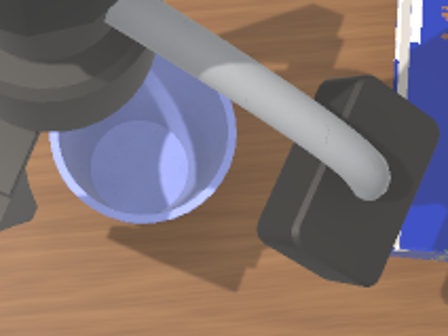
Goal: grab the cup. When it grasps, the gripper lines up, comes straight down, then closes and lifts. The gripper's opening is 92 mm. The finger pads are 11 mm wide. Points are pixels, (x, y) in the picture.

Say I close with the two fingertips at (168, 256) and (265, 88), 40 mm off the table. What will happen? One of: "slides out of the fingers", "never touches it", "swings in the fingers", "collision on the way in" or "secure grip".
slides out of the fingers
